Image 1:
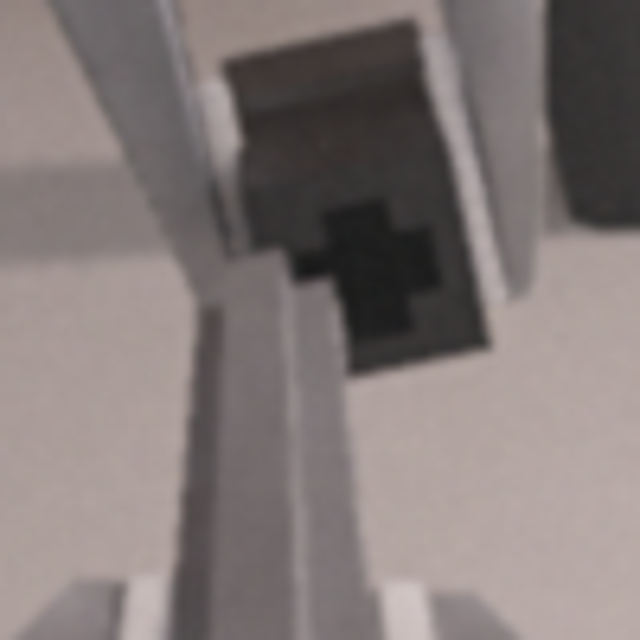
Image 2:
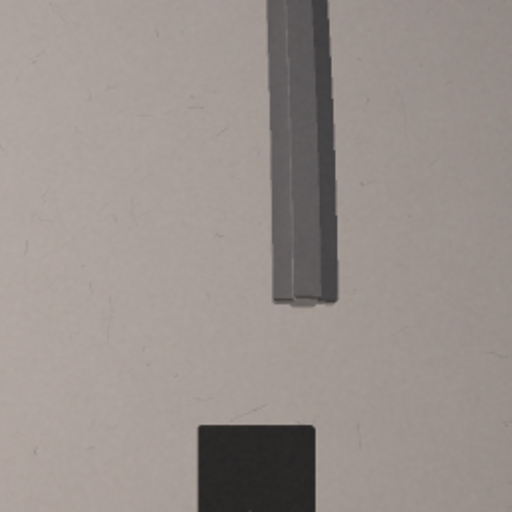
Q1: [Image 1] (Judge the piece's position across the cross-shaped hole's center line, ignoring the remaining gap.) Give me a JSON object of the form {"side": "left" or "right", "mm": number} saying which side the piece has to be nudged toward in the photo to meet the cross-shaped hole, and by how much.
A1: {"side": "right", "mm": 8.1}

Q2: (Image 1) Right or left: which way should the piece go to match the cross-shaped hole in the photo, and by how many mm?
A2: Right, 8.1 mm
